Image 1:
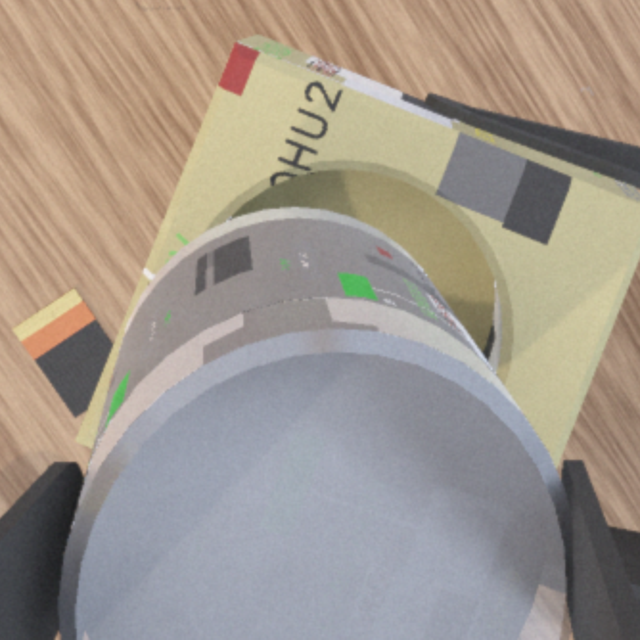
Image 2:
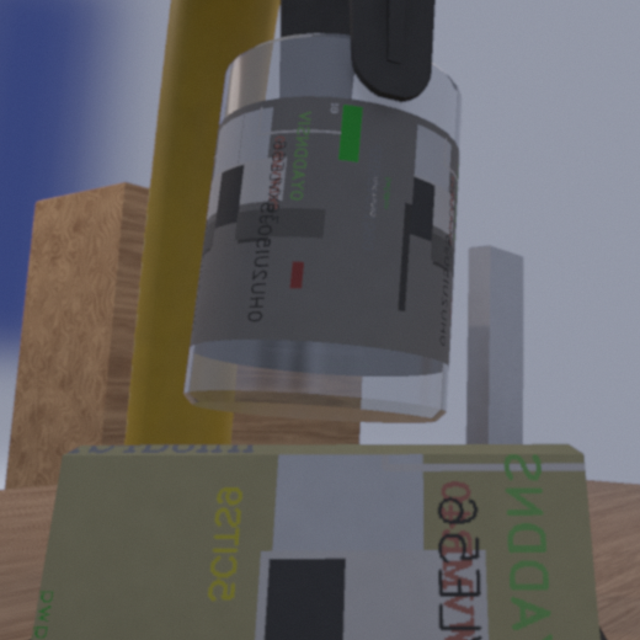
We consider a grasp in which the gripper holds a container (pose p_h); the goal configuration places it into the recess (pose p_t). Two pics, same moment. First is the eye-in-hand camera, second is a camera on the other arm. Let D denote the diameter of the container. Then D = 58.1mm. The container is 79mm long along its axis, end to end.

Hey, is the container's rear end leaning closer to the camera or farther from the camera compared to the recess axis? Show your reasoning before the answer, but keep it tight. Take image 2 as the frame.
Leading end at (316, 413)
50 mm back along its center line: (335, 201)
If it were straight, that would be at (325, 213)
The difference has a component of 15.3 px closer to the camera
At about 1.87 px/mm, that's 15.3 / 1.87 = 8.2 mm
Its rear end leans asin(8.2 / 50) = 9° that way, so its leading end points farther from the camera
So: closer
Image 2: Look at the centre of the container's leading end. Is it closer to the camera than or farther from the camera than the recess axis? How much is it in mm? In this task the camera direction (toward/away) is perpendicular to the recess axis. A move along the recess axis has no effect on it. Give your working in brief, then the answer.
Image 2: leading end at (316, 413), recess at (336, 485)
Image 1: leading end at (288, 374), recess at (342, 331)
Let g be the gap along the axis, d the offset away from image 2's camera, and s the offset to the right in image 2
s ≈ -4.9 mm
In image 2 it looks 15.4 mm out along the axis: 0.99 g - 0.14 d = 15.4
In image 1 it looks -7.1 mm across the axis (right is positive): -1.0 d + 0.03 s = -7.1
Solving: g = 16.5 mm, d = 7.0 mm
So: farther, 7.0 mm
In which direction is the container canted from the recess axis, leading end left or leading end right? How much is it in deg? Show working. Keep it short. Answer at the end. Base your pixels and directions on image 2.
Leading end at (316, 413)
50 mm back along its center line: (335, 201)
If it were straight, that would be at (325, 213)
The difference has a component of 9.7 px right
At about 4.13 px/mm, that's 9.7 / 4.13 = 2.3 mm
Its rear end leans asin(2.3 / 50) = 3° that way, so its leading end points left
So: left, 3 degrees
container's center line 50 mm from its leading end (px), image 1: (309, 492)
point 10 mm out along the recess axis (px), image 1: (338, 347)
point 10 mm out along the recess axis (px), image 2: (338, 436)
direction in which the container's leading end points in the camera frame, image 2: [-0.06, 0.97, -0.25]
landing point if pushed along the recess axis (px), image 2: (313, 489)
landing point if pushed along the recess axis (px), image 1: (299, 346)
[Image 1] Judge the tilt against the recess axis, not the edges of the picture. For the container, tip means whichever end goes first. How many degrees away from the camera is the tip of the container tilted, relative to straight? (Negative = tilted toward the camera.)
3°
